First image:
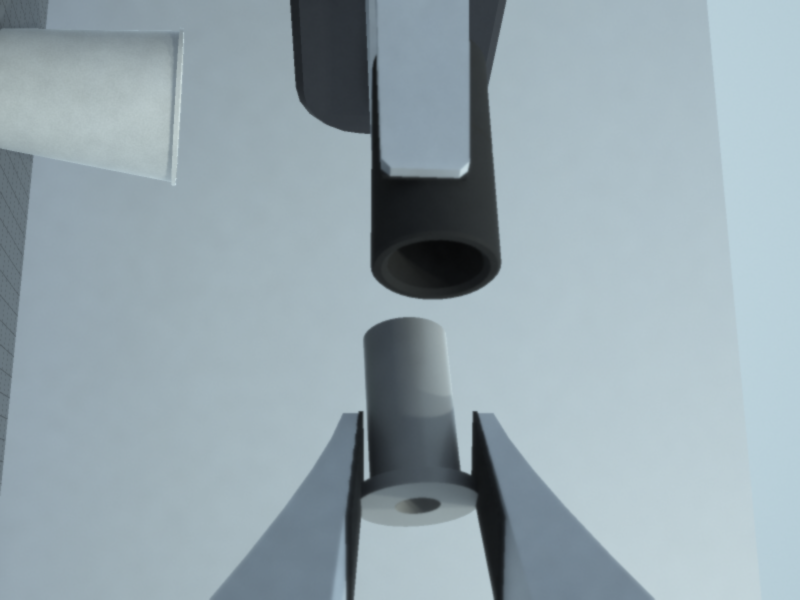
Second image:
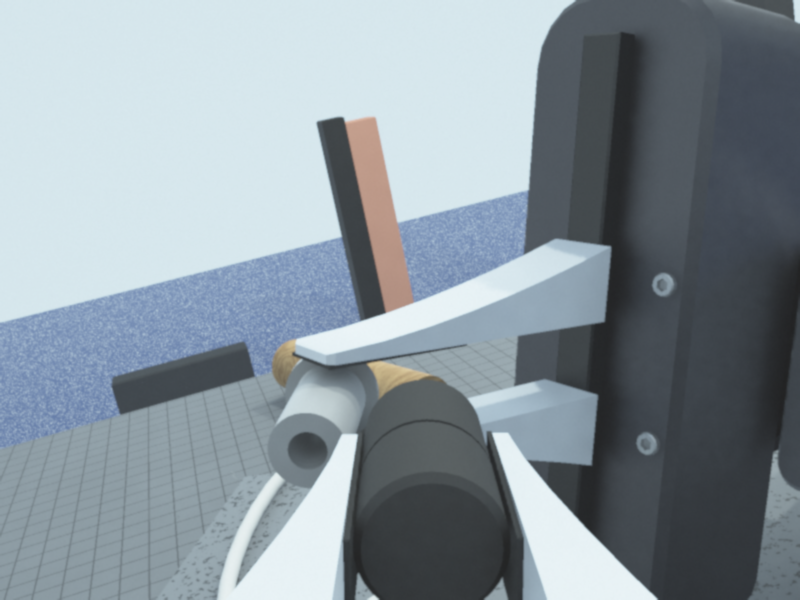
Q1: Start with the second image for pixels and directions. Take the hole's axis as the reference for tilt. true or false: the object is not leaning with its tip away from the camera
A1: false
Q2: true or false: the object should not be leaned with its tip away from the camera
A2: true
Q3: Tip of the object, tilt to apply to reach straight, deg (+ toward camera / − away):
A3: 3°
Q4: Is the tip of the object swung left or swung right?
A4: It's swung left.
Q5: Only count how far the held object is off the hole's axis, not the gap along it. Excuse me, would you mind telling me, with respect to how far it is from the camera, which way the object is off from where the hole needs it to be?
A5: Too far from the camera
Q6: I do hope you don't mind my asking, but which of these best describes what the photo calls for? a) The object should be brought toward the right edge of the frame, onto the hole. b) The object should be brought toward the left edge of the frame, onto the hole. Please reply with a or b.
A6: a
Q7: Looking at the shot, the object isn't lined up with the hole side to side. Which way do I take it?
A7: Right
